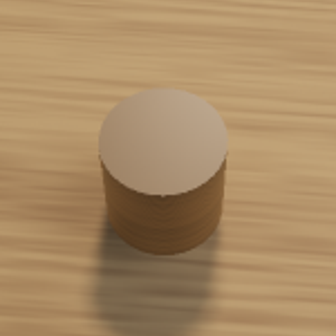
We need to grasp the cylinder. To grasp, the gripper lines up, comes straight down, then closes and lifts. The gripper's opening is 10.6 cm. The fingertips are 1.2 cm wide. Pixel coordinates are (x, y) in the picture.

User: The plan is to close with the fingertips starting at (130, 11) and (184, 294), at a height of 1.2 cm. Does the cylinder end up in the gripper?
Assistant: Yes
